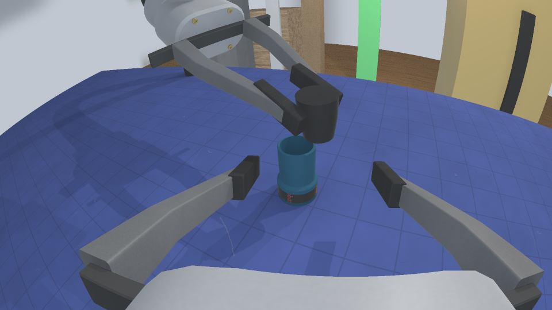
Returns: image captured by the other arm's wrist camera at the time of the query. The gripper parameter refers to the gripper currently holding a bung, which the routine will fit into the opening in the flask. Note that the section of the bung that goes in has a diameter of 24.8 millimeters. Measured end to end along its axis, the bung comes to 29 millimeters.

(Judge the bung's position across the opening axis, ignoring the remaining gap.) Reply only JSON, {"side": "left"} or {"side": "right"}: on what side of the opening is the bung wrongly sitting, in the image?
{"side": "right"}
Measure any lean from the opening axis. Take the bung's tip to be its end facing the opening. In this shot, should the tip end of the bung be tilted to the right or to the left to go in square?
It should be tilted to the left.
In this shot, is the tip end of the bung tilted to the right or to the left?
It's tilted to the right.
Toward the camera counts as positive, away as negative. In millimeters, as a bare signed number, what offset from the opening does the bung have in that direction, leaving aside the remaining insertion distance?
14.4
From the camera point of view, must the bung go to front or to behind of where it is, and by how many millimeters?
To behind, 14.4 mm
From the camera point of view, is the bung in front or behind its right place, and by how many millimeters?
In front, 14.4 mm
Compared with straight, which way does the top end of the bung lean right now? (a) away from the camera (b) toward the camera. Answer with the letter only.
b
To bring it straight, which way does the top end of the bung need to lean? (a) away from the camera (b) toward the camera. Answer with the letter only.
a
